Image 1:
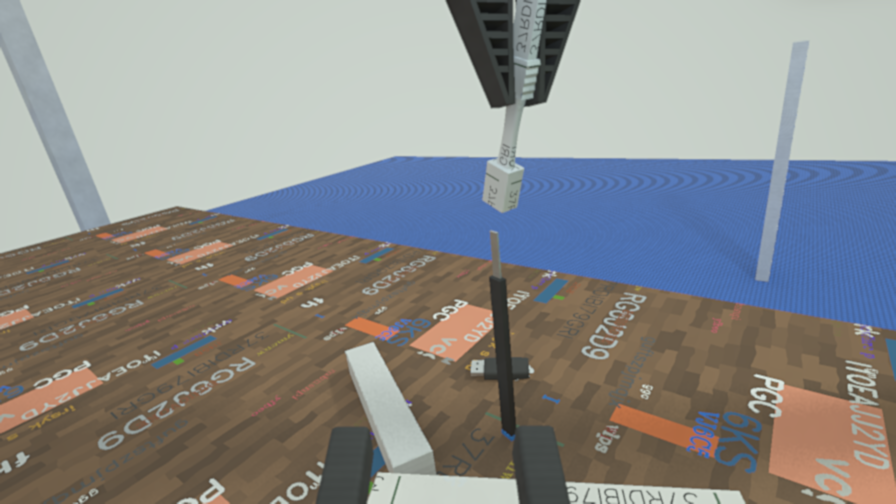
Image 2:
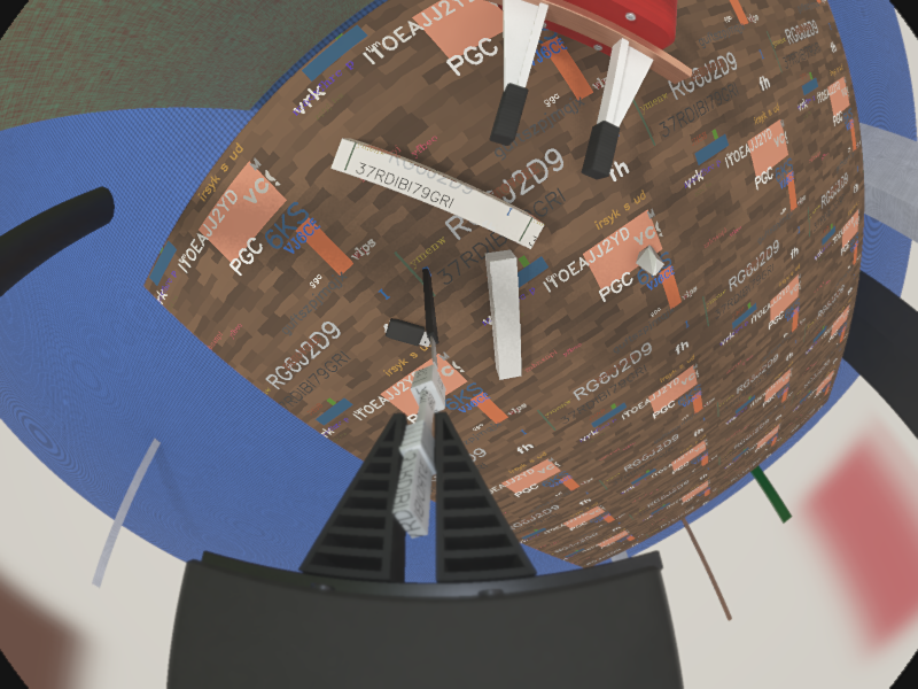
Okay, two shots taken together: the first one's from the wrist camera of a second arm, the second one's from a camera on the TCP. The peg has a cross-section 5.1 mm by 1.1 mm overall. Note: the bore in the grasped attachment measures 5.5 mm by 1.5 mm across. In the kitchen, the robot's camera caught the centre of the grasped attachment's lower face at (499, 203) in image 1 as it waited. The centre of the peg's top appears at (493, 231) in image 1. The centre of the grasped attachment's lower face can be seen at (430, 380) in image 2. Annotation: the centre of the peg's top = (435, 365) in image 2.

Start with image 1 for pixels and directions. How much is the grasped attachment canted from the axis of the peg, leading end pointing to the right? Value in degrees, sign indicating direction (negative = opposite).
-11
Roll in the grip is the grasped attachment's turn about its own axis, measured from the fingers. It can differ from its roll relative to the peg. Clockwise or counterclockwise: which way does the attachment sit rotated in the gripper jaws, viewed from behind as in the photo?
Counterclockwise
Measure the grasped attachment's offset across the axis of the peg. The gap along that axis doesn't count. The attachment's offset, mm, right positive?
3.5 mm
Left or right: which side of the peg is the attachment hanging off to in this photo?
right
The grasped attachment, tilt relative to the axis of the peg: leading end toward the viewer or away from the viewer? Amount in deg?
15° away
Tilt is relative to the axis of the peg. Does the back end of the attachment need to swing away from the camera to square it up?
Yes
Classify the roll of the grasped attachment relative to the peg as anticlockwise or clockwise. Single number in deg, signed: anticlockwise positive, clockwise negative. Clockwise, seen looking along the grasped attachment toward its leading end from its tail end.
+2
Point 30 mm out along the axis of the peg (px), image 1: (489, 169)
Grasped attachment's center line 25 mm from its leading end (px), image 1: (507, 153)
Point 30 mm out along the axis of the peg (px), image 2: (439, 407)
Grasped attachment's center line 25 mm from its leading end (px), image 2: (426, 404)
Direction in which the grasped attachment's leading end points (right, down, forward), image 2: [-0.02, -0.28, 0.96]
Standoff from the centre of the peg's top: 13.7 mm
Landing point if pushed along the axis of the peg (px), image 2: (429, 362)
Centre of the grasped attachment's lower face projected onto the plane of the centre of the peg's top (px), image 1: (501, 231)
